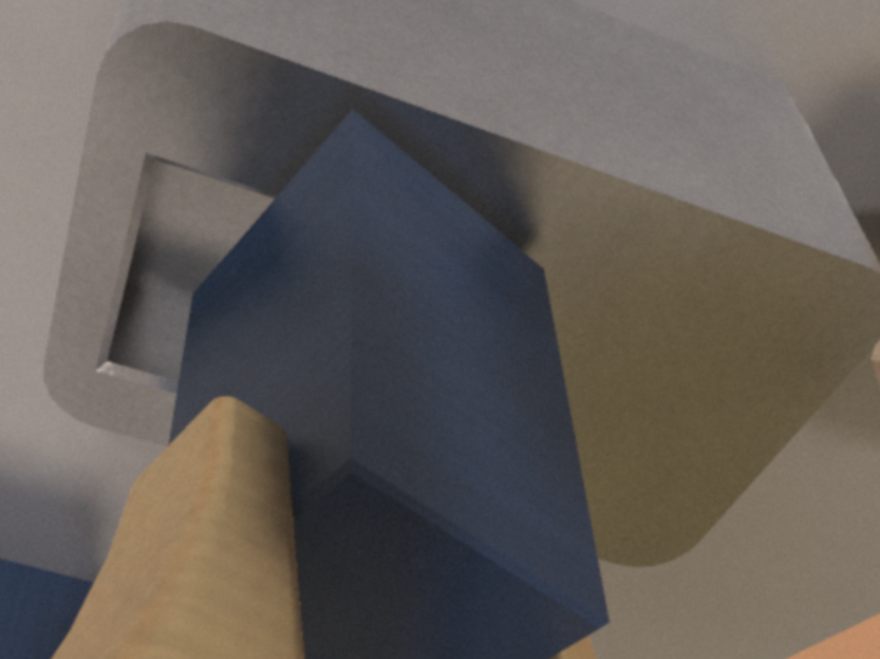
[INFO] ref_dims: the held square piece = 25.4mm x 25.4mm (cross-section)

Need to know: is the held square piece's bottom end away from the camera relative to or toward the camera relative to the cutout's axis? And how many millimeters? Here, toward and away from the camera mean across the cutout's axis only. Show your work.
Tip at [365, 278], cutout at [245, 309]
Gap along the axis ≈ 2.1 mm
Pushed straight in, it lands at [365, 266]
Its miss has a component of 50.1 px toward the camera
Scale that way ≈ 8.15 px/mm
Offset = 50.1 / 8.15 = 6.1 mm
Final answer: Toward, 6.1 mm
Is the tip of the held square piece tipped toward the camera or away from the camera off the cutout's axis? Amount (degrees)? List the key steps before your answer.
If it were straight, the held square piece would be seen about 34° from end-on
It's seen about 34° from end-on
Its rear end leans 34 - 34 = 0°
Final answer: 0°
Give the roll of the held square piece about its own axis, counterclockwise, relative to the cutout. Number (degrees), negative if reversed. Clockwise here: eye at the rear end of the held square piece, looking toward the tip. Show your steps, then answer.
Across its tip, its midline runs from [271, 208] to [450, 341]
Matched to the cutout, that would run from [251, 242] to [474, 312]
So it's rolled about 21° clockwise
Final answer: -21
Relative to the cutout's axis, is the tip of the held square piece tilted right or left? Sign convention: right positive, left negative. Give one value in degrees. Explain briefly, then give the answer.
Tip at [365, 278]
30 mm back along its center line: [367, 482]
If it were straight, that would be at [367, 482]
The difference has a component of 0.0 px left
At about 11.74 px/mm, that's 0.0 / 11.74 = 0.0 mm
Its rear end leans asin(0.0 / 30) = 0° that way
Final answer: 0
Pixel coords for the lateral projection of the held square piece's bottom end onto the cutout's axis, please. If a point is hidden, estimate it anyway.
[244, 321]
